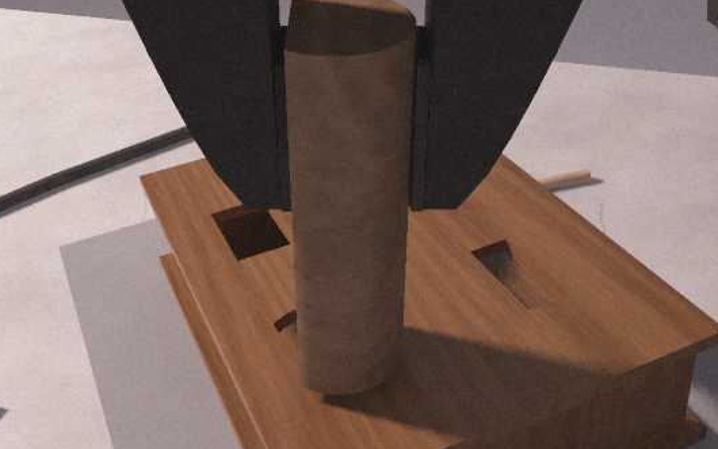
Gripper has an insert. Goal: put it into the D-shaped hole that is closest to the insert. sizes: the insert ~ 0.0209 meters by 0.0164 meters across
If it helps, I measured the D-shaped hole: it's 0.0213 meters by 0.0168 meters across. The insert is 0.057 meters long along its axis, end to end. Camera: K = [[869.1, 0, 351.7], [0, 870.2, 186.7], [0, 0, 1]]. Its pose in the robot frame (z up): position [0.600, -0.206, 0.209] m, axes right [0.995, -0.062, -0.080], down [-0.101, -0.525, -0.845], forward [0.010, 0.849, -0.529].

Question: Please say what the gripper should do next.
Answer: Swing the insert's rear end 4° left and 2° away from the camera, pivoting on its tip. Twist it 24° counterclockwise, as seen from its rear end. Shift the insert 2.2 mm left and 4.0 mm away from the camera. Then push it straight in.

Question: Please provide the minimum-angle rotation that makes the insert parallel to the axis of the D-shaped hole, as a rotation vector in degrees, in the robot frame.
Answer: [-2, -4, 0]

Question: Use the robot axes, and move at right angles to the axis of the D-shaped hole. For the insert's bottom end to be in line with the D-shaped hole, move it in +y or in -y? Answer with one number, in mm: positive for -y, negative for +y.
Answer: -3.9

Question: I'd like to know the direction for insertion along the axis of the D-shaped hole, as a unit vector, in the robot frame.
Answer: [0.00, 0.00, -1.00]

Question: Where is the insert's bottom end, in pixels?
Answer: (338, 346)

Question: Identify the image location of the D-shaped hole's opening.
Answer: (324, 342)

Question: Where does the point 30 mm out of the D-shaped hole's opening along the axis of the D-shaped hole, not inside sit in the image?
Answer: (305, 192)

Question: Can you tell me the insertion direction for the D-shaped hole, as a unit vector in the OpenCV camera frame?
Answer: [0.08, 0.84, 0.53]

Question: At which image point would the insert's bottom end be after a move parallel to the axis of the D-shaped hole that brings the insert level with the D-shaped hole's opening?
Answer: (339, 356)

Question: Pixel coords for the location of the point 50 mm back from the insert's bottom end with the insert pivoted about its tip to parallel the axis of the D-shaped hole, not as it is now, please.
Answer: (305, 66)
